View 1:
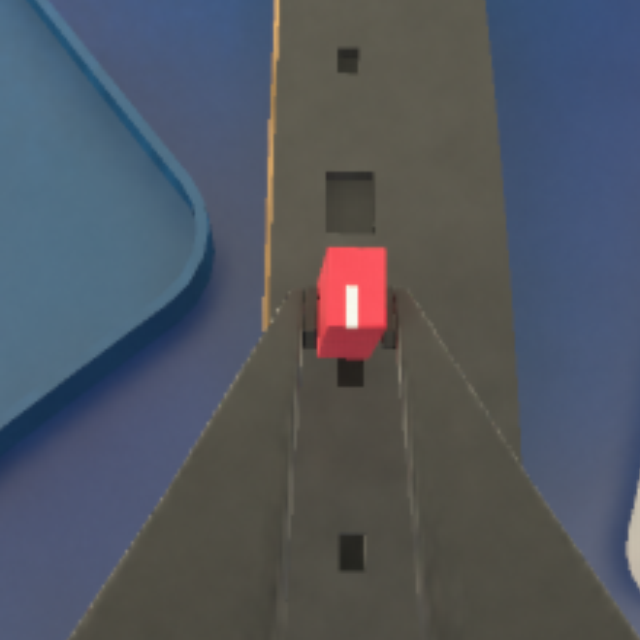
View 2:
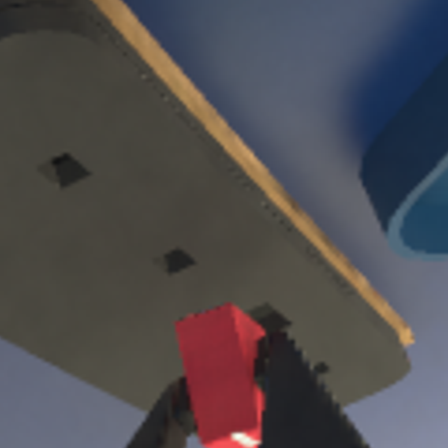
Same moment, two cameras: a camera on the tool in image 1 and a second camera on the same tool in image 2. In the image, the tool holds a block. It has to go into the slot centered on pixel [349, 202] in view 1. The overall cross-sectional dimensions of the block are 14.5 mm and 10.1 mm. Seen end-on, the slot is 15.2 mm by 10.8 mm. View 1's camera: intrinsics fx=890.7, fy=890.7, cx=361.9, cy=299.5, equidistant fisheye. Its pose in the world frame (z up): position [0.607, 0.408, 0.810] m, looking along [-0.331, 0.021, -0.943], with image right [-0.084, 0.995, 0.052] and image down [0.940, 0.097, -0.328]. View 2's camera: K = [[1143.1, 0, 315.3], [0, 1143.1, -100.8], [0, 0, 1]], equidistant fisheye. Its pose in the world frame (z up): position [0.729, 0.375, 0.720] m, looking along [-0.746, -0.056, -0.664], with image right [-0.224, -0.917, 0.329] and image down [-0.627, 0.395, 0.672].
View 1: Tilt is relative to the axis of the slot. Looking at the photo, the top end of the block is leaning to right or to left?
right

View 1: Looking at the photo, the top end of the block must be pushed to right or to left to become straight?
left

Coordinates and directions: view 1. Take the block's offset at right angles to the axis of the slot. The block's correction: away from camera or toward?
Away from the camera.

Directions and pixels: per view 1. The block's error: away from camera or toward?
Toward the camera.

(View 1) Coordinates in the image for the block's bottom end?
x=342, y=323

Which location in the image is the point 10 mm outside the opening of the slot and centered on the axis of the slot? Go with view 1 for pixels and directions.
x=351, y=181

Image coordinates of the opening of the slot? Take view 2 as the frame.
x=255, y=324

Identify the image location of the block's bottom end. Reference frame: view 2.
x=219, y=324

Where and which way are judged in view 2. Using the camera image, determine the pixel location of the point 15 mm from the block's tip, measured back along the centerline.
x=238, y=406

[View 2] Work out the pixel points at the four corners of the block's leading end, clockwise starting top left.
x=173, y=320, x=230, y=301, x=262, y=326, x=209, y=345

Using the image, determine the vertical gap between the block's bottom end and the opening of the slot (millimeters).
10.9

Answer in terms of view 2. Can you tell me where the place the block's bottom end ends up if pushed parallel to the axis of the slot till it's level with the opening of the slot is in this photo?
x=200, y=268

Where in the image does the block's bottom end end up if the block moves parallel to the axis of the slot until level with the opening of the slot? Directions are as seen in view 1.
x=340, y=339
